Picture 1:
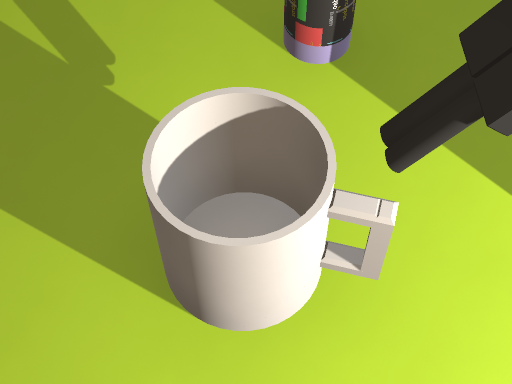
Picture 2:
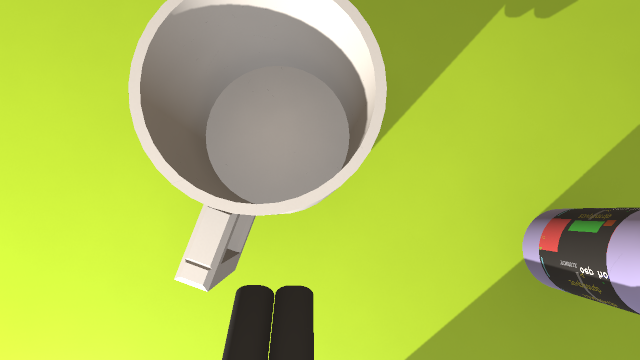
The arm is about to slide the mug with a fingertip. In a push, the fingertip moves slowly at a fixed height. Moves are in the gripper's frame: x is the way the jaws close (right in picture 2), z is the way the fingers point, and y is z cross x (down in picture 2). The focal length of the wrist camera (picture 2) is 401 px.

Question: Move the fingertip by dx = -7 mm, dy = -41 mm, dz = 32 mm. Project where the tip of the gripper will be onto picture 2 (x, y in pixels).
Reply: (258, 132)

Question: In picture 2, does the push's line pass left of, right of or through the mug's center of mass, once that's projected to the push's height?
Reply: Through it

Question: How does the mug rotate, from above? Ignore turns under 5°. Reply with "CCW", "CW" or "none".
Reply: none
